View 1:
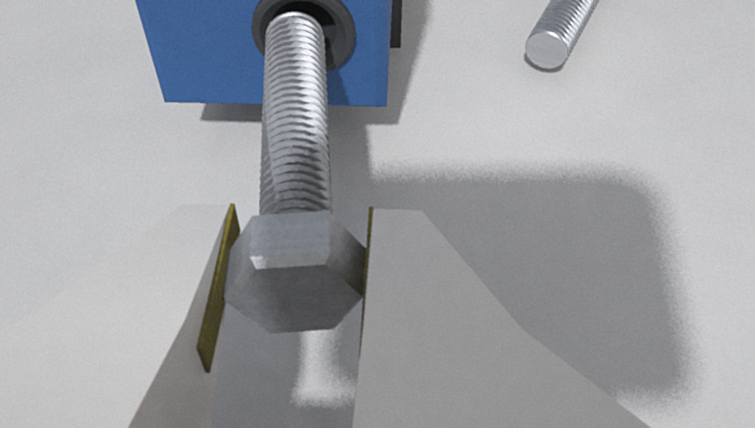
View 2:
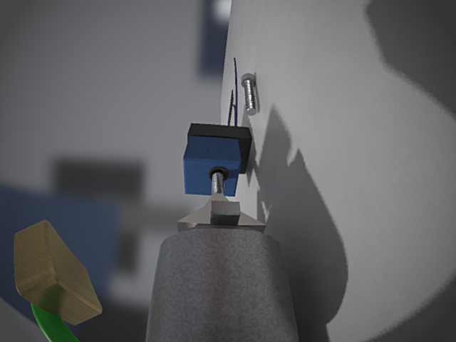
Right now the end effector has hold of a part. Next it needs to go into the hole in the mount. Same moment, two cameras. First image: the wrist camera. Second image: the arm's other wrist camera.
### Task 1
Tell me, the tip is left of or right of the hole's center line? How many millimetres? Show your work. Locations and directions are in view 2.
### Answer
Tip at [217, 177], hole at [218, 175]
Gap along the axis ≈ 0.7 mm
Pushed straight in, it lands at [217, 176]
Its miss has a component of 0.5 px left
Scale that way ≈ 1.14 px/mm
Offset = 0.5 / 1.14 = 0.4 mm
So: Left, 0.4 mm
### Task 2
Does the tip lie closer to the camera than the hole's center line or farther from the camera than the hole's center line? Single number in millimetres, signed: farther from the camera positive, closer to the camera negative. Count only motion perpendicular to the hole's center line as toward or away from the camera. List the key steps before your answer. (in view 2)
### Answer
View 2: tip at [217, 177], hole at [218, 175]
View 1: tip at [295, 35], hole at [302, 35]
Let g be the gap along the axis, d the offset away from view 2's camera, and s the offset to the right in view 2
s ≈ -0.5 mm
In view 2 it looks 1.4 mm out along the axis: 0.63 g + 0.78 d = 1.4
In view 1 it looks -1.3 mm across the axis (right is positive): -0.96 d + 0.29 s = -1.3
Solving: g = 0.7 mm, d = 1.2 mm
So: 1.2
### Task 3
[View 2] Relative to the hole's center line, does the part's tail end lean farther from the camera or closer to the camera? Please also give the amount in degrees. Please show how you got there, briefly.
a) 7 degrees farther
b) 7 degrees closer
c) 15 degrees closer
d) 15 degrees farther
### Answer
Tip at [217, 177]
20 mm back along its center line: [217, 190]
If it were straight, that would be at [217, 193]
The difference has a component of 2.1 px closer to the camera
At about 0.91 px/mm, that's 2.1 / 0.91 = 2.3 mm
Its tail end leans asin(2.3 / 20) = 7° that way, so its tip points farther from the camera
So: b
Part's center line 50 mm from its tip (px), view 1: [296, 272]
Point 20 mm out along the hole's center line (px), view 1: [288, 112]
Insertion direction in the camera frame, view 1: [0.04, -0.75, 0.66]
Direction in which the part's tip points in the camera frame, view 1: [-0.08, -0.75, 0.66]
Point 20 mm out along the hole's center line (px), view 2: [218, 191]
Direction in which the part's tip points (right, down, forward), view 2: [-0.04, -0.52, 0.86]
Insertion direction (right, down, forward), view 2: [-0.03, -0.61, 0.79]
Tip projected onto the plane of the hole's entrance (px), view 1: [295, 33]
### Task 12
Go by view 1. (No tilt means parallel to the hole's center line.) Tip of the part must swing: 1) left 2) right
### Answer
2
